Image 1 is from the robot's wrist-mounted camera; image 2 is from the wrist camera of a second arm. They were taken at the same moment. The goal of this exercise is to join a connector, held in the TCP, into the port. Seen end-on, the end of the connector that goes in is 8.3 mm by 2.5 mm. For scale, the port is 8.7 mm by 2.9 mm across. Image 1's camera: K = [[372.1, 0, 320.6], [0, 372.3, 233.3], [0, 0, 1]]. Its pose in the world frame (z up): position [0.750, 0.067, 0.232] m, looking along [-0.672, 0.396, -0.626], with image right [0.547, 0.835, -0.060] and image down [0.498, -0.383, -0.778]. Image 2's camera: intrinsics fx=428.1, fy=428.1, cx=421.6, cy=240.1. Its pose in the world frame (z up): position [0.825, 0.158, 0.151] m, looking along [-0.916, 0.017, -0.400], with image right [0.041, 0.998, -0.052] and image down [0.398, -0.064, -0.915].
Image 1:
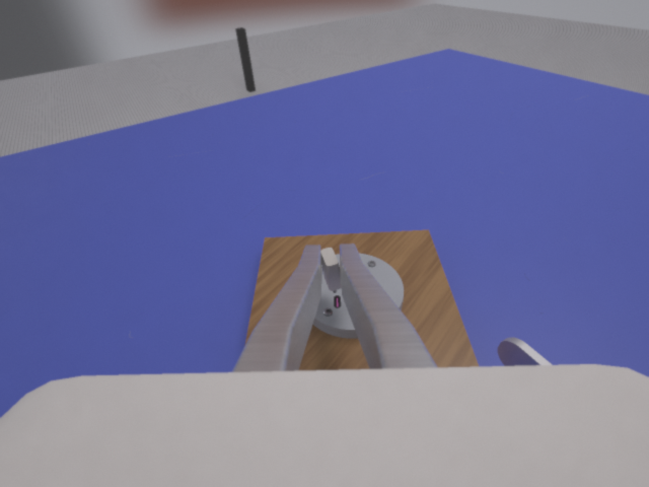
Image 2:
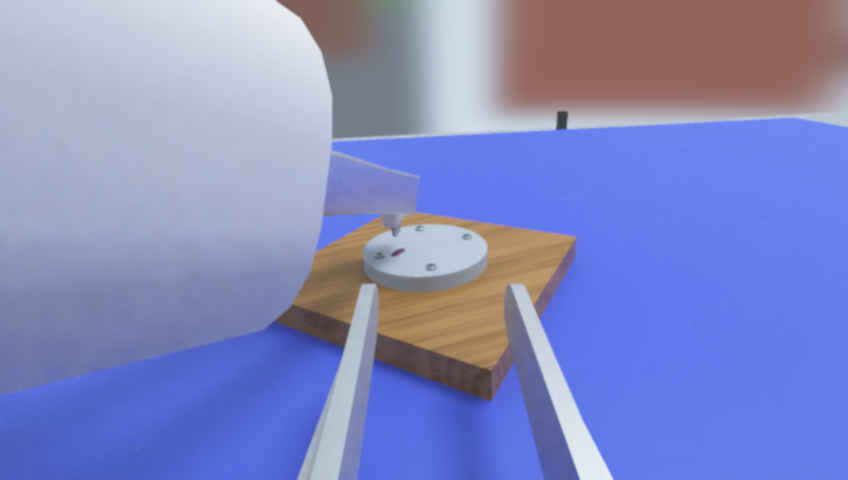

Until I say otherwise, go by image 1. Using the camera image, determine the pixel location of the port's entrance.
x=337, y=301
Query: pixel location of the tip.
x=333, y=288
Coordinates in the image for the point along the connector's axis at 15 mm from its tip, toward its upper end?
x=331, y=272
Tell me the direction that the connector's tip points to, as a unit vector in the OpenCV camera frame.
[0.10, 0.71, 0.70]
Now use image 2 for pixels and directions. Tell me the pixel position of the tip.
x=396, y=233
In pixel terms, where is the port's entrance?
x=398, y=252
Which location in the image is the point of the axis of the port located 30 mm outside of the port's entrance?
x=393, y=196
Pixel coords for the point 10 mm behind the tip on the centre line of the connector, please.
x=393, y=216
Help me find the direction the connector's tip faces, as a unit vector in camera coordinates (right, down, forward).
[0.14, 0.88, 0.46]
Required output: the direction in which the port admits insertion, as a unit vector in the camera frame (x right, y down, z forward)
[0.05, 0.92, 0.40]
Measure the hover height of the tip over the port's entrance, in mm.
9.1
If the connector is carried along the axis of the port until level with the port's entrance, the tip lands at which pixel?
x=398, y=249
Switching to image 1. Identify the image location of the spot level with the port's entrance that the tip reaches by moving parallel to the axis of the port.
x=334, y=298
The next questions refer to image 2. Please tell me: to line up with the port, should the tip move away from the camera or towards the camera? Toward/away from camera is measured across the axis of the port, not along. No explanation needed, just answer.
Towards
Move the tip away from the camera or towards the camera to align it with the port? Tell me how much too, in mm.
3.4 mm towards
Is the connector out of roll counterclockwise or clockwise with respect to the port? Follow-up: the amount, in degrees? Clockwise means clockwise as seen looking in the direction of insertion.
16 degrees counterclockwise
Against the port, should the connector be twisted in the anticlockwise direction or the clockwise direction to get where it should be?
clockwise
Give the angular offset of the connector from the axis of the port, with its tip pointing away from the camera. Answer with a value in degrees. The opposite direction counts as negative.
3
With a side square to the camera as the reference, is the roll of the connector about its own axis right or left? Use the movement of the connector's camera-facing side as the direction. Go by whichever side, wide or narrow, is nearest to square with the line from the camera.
Left
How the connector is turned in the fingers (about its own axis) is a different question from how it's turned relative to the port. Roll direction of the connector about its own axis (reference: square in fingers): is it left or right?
Right
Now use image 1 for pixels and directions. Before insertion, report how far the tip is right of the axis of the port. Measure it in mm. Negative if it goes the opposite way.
-1.9
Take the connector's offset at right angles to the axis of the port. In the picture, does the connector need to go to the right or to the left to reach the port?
It needs to go to the right.
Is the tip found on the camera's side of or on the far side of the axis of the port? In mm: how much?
2.9 mm to the far side
